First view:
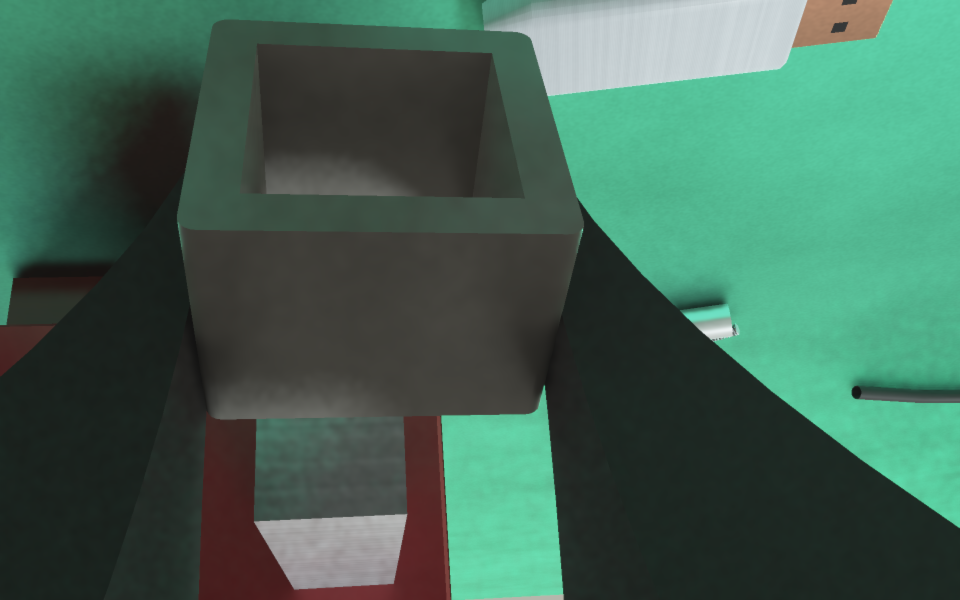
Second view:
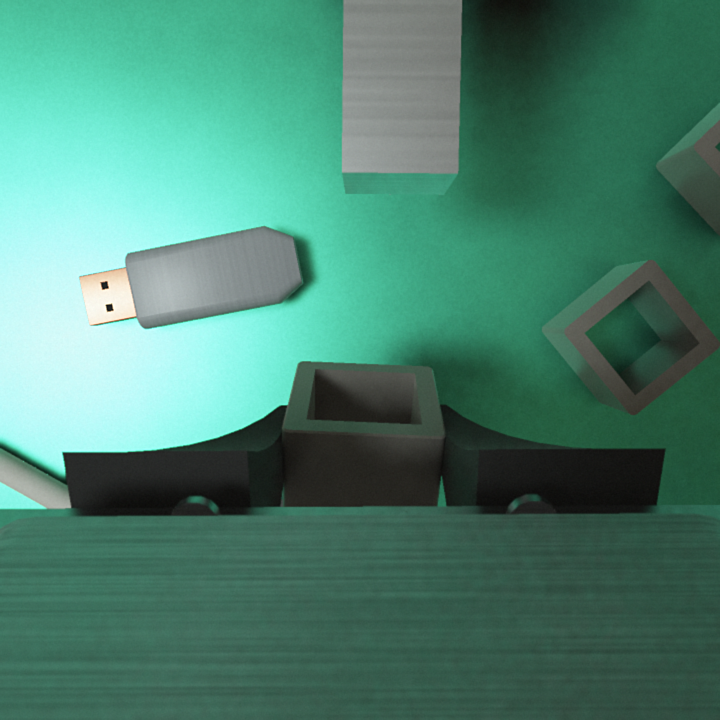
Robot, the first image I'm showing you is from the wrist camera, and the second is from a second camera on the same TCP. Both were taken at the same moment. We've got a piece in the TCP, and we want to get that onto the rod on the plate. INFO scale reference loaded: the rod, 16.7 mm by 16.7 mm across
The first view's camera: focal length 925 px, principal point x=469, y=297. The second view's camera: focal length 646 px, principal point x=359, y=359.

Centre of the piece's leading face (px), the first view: x=372, y=300
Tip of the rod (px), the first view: x=330, y=443
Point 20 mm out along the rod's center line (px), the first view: x=323, y=387
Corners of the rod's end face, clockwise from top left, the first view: x=257, y=376, x=401, y=371, x=407, y=514, x=253, y=521
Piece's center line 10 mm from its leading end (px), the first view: x=376, y=206
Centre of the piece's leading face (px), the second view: x=364, y=394
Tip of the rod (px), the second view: x=397, y=184
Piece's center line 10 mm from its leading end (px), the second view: x=362, y=446
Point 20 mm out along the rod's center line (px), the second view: x=395, y=312
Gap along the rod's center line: 33.6 mm
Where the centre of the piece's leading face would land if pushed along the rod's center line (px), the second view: x=367, y=187
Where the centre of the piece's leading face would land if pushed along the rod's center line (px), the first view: x=371, y=418

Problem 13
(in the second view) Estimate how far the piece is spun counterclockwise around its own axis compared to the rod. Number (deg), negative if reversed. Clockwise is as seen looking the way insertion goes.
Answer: 0

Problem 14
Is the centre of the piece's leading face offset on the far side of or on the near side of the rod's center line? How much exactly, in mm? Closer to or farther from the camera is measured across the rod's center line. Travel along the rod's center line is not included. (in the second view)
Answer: Far side, 2.7 mm

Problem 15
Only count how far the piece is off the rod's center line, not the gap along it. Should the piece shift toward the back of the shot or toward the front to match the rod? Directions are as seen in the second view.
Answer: Toward the front

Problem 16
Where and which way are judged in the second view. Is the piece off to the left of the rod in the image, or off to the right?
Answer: It's off to the left.

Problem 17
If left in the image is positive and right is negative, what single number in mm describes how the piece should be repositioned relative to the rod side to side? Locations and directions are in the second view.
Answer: -4.7 mm

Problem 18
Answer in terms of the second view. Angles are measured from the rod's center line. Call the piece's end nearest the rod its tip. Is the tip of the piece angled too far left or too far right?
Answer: Too far right

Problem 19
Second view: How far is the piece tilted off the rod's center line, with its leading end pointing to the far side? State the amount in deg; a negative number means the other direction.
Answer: -21

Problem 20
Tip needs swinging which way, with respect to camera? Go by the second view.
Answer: Away from the camera.
